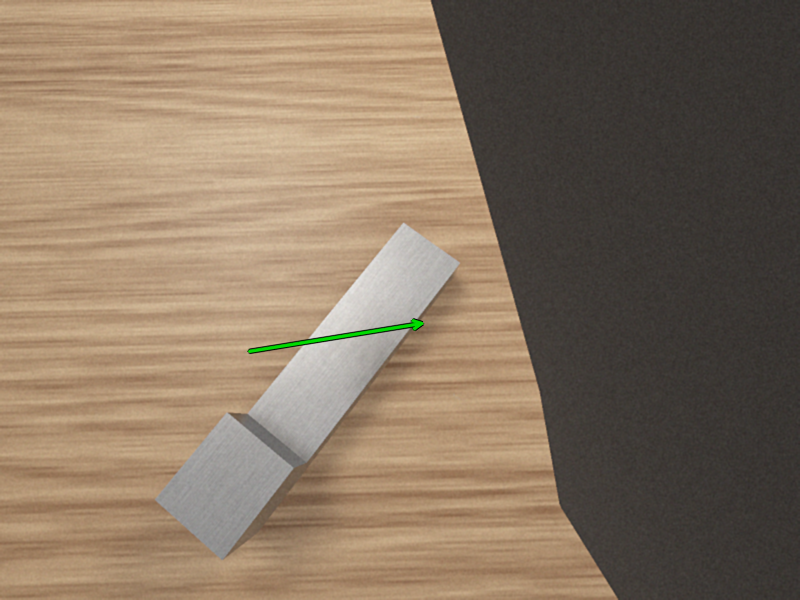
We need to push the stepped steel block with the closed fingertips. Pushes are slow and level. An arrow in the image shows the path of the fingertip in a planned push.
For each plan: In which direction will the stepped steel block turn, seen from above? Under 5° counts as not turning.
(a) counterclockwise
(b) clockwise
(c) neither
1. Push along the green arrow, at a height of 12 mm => b
